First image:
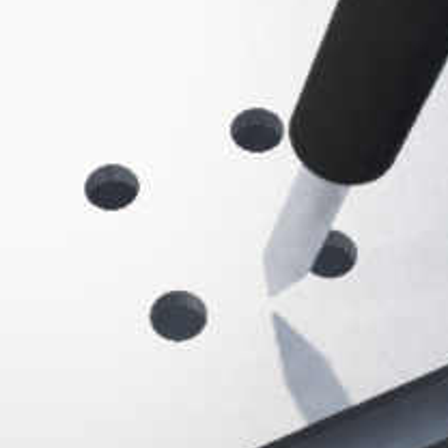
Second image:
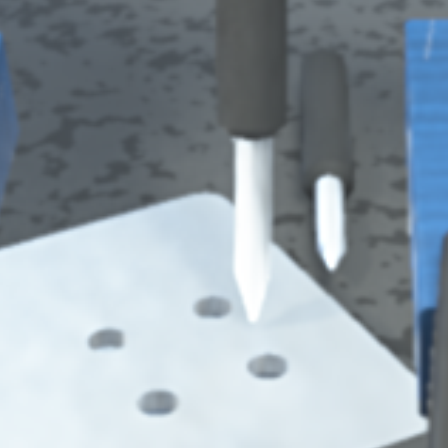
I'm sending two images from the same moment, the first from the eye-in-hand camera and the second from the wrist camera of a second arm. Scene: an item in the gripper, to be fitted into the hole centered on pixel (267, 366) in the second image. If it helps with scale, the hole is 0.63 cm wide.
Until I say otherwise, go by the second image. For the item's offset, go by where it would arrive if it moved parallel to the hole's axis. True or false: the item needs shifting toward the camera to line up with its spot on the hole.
True

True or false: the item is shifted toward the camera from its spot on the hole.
False

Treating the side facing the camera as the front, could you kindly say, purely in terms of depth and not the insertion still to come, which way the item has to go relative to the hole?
Toward the front

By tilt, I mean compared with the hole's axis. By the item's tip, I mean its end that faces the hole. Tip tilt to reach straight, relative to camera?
11° away from the camera.

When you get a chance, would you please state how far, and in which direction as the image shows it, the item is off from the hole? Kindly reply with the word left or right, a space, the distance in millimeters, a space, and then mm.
left 2.0 mm

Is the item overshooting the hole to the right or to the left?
left
